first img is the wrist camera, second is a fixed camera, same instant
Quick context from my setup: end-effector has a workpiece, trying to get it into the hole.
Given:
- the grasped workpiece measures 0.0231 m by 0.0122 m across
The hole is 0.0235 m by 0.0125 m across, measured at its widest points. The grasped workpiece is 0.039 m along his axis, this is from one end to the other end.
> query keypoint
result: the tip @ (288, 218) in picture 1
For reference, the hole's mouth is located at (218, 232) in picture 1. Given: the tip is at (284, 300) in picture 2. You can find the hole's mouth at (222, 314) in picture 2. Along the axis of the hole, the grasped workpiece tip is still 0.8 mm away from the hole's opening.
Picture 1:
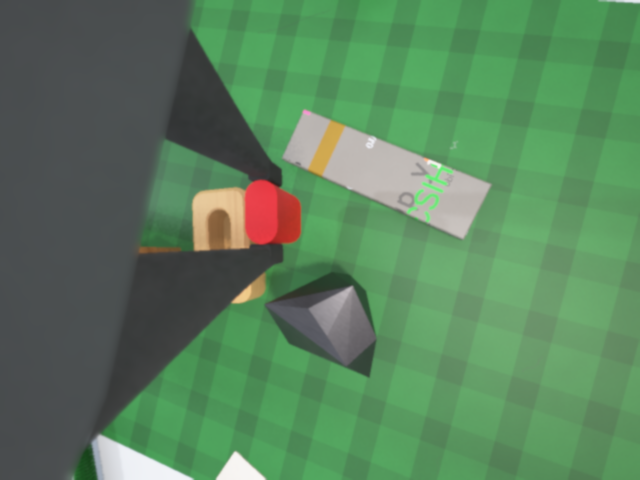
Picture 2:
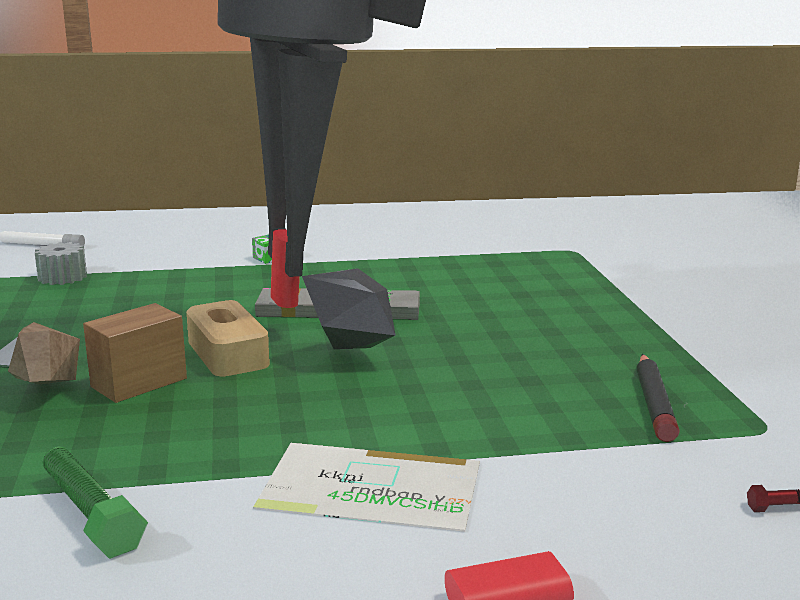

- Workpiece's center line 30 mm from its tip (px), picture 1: (268, 213)
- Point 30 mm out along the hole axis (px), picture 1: (180, 228)
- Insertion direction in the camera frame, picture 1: [0.24, 0.03, 0.97]
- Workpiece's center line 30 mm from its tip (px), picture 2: (286, 250)
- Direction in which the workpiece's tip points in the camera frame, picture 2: [-0.08, 0.93, 0.35]
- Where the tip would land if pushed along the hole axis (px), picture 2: (284, 301)
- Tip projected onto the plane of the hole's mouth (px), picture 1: (289, 219)

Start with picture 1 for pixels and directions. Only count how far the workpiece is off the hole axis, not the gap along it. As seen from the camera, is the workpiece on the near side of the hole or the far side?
near

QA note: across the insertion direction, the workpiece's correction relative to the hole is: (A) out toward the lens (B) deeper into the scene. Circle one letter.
B

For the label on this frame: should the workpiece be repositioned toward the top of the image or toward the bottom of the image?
Bottom

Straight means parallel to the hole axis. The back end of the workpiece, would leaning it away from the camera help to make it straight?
Yes

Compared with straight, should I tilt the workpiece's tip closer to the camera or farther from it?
Closer to the camera.

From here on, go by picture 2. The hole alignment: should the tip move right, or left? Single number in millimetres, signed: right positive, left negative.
-35

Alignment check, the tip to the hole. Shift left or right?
Left
